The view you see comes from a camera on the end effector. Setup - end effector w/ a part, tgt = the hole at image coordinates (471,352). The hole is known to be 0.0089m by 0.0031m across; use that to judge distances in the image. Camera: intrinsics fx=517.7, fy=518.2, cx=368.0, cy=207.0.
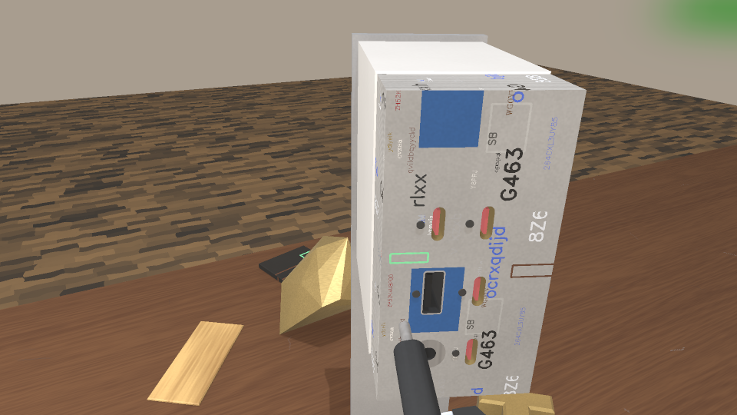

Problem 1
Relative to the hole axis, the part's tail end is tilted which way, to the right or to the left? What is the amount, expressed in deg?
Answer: 1.6 deg left

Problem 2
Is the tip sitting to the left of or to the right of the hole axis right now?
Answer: left

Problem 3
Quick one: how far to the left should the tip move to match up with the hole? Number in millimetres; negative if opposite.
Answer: -14.1

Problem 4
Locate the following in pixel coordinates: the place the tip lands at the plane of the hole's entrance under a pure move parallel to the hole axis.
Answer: [396, 297]

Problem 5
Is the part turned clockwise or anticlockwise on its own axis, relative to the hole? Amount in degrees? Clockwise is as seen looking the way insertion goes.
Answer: 9.1 deg anticlockwise

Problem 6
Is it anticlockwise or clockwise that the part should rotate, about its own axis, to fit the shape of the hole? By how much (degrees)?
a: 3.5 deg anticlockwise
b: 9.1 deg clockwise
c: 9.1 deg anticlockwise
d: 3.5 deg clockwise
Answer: b

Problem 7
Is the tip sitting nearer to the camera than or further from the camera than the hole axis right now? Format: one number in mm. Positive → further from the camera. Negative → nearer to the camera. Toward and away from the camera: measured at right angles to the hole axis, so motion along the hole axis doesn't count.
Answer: -24.3

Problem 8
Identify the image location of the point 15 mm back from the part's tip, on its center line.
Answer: [415, 386]

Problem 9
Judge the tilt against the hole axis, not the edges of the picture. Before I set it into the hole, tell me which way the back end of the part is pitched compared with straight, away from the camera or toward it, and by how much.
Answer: Away from the camera by 4.1°

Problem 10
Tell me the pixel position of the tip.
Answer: [405, 334]

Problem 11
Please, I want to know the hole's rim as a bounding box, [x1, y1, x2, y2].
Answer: [464, 338, 478, 364]
